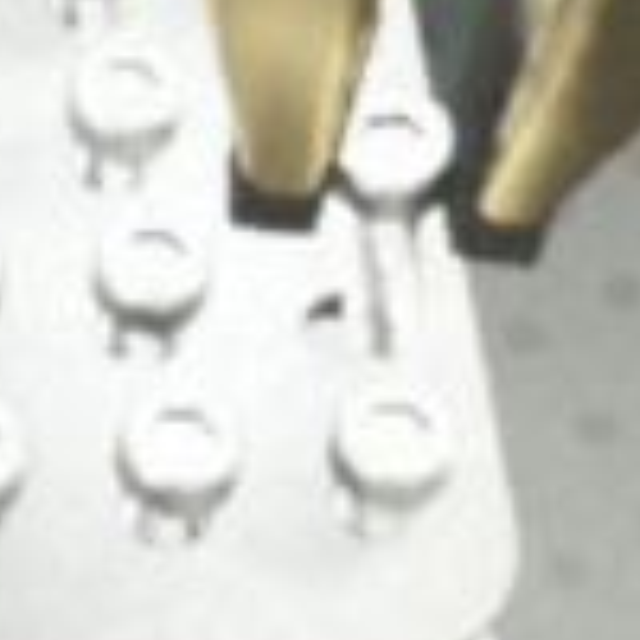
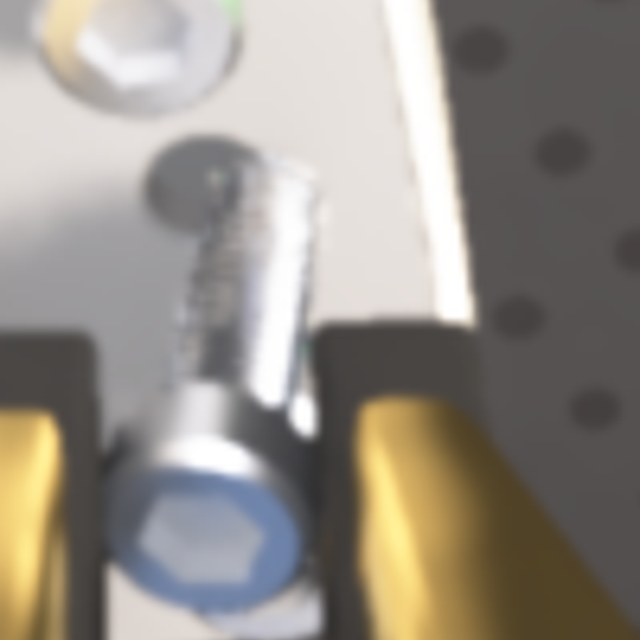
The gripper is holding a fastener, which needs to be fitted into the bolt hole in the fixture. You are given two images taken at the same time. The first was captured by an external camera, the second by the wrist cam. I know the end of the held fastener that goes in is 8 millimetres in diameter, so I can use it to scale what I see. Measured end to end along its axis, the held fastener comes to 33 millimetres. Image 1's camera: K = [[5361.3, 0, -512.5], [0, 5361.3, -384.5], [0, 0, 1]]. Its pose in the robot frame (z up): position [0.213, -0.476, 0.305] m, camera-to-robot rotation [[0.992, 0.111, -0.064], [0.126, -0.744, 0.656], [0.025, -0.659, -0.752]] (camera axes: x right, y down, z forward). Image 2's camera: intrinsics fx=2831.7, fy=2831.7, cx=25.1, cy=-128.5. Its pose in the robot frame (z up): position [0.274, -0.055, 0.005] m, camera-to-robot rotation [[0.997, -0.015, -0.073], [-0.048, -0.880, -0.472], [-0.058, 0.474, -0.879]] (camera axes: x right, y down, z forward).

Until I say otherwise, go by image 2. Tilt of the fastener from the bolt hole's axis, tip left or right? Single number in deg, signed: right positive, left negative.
7.5
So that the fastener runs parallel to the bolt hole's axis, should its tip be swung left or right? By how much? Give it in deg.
Left, 7.5°
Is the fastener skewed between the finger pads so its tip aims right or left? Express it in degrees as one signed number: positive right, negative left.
9.2
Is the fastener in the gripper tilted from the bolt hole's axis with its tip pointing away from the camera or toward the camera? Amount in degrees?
0.0°
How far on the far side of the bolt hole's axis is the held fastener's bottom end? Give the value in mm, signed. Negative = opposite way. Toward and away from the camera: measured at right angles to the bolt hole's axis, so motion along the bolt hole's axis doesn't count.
0.4
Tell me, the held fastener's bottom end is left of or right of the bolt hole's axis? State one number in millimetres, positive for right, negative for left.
4.0
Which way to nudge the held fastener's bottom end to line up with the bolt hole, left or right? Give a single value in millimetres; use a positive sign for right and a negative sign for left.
-4.0
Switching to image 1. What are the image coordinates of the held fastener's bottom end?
[384, 330]
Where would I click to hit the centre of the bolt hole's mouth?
[344, 325]
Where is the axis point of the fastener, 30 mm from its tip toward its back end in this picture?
[390, 153]
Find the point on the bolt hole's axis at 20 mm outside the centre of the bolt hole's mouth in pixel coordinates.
[373, 212]
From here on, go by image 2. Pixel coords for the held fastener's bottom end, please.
[268, 202]
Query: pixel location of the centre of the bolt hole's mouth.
[207, 192]
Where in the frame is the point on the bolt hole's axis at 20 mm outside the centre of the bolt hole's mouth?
[206, 384]
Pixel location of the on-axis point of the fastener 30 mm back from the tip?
[207, 506]
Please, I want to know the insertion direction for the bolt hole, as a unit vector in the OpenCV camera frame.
[0.06, -0.47, 0.88]
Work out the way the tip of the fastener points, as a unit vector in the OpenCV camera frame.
[0.19, -0.47, 0.86]
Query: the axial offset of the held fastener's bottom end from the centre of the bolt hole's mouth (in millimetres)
0.6 mm
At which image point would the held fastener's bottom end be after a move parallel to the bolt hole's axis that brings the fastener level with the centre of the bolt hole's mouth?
[268, 196]
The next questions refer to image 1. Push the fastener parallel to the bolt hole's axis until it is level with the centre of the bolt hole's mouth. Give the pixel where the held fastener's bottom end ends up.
[384, 333]
